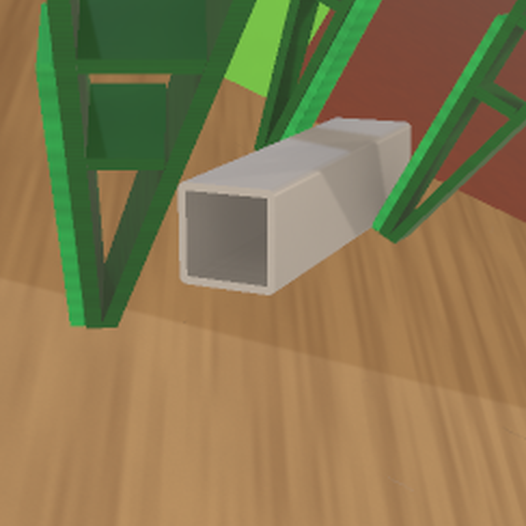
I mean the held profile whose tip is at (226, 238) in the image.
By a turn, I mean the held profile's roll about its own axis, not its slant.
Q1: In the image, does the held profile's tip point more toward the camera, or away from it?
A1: toward
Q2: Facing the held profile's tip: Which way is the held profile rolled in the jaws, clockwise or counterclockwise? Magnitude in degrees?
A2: counterclockwise, 28°
